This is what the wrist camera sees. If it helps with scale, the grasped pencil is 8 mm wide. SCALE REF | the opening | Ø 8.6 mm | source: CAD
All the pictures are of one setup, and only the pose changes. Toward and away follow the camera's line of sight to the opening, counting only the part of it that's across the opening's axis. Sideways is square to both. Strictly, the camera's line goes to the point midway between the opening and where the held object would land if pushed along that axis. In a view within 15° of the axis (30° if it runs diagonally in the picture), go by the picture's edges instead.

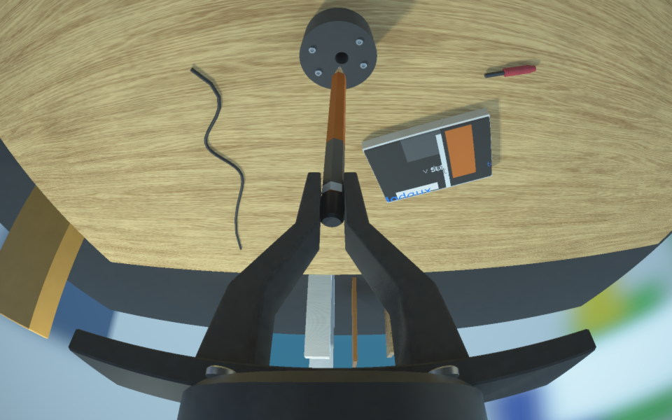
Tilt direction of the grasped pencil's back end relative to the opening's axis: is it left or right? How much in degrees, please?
Left, 1.6°
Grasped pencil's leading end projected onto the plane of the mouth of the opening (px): (339, 55)
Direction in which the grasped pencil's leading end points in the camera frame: [0.04, -0.80, 0.60]

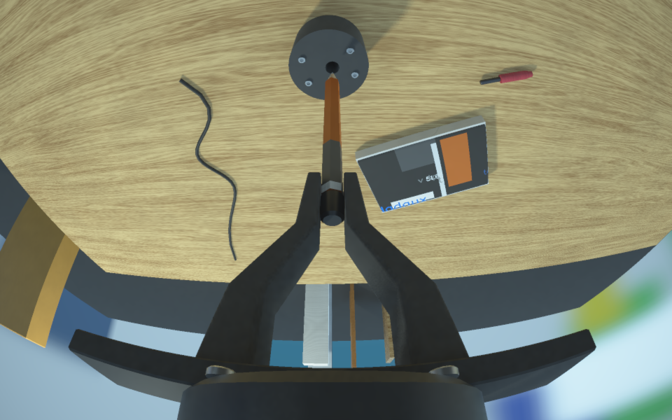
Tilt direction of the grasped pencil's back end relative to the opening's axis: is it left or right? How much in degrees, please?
0.0°
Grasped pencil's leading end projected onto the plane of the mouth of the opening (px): (332, 67)
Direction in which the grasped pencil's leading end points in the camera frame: [0.00, -0.77, 0.64]

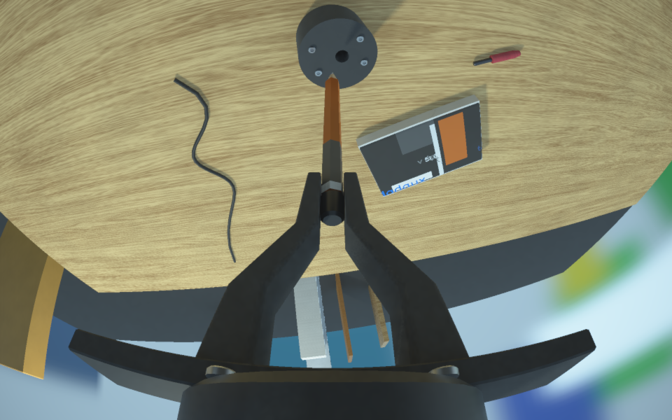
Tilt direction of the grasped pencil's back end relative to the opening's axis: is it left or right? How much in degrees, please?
Left, 7.1°
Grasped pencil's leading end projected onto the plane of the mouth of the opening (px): (329, 65)
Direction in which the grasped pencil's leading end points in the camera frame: [0.00, -0.77, 0.64]

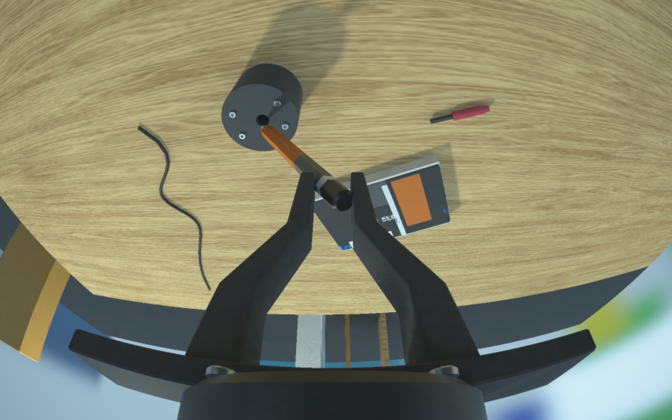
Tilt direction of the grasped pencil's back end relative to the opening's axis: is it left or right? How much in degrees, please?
Right, 17.3°
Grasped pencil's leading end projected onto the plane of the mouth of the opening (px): (262, 124)
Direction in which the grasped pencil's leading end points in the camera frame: [-0.44, -0.44, 0.78]

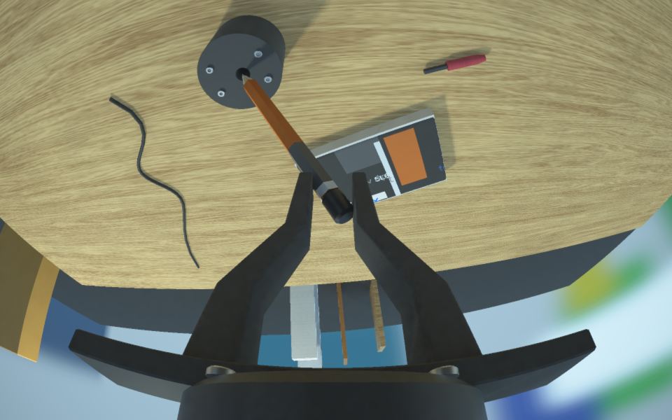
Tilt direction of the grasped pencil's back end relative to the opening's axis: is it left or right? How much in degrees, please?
Right, 24.9°
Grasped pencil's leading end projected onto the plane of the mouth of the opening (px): (243, 74)
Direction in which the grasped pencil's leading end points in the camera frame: [-0.51, -0.71, 0.48]

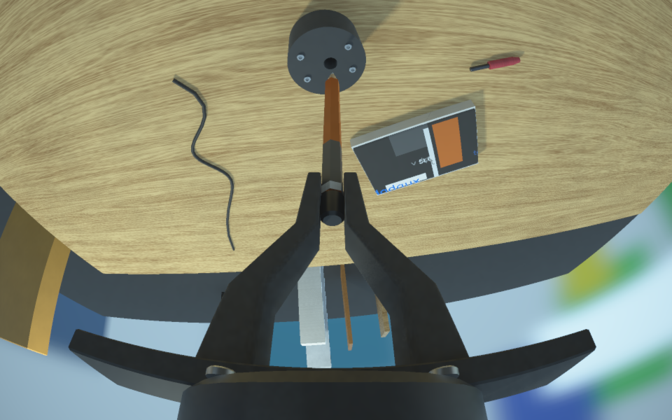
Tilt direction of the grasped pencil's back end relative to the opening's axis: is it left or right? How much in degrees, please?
Left, 4.1°
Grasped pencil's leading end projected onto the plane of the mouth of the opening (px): (330, 63)
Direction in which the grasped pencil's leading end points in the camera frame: [0.00, -0.77, 0.64]

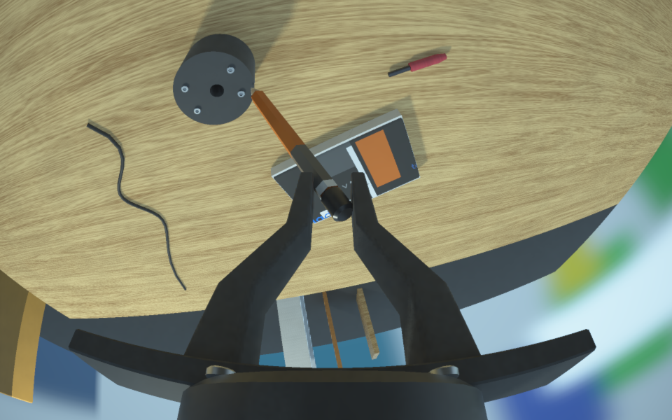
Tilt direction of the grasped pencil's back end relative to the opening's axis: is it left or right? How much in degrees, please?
Right, 16.0°
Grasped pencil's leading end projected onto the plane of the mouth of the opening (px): (251, 86)
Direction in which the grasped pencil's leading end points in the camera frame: [-0.48, -0.66, 0.58]

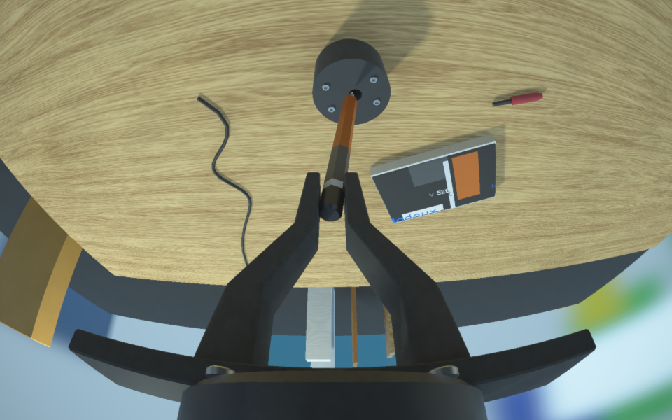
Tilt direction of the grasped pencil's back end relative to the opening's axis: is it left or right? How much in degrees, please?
Left, 5.6°
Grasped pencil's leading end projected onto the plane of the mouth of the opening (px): (351, 90)
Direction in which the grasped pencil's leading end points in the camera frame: [0.12, -0.66, 0.74]
